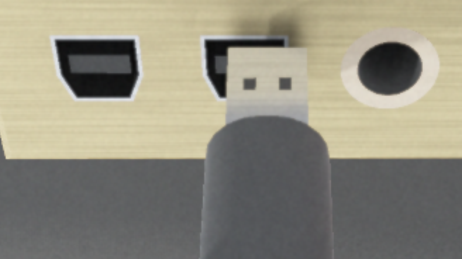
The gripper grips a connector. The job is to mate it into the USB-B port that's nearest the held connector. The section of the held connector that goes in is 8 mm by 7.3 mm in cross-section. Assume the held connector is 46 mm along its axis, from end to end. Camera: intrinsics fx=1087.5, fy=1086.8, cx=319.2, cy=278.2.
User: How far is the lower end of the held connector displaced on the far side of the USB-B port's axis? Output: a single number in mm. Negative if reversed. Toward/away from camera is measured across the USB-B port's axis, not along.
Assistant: -0.9
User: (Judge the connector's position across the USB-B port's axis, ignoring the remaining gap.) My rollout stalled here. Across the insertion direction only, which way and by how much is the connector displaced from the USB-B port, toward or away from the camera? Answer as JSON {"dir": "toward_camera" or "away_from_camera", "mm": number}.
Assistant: {"dir": "toward_camera", "mm": 0.9}
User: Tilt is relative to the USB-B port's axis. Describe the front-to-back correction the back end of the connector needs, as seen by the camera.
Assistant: Leaning toward the camera
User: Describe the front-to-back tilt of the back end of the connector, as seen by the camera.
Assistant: Leaning away from the camera
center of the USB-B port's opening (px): [245, 68]
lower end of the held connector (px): [268, 73]
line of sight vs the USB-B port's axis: 36°
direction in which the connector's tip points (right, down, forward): [-0.02, -0.79, 0.62]
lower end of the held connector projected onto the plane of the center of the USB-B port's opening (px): [268, 62]
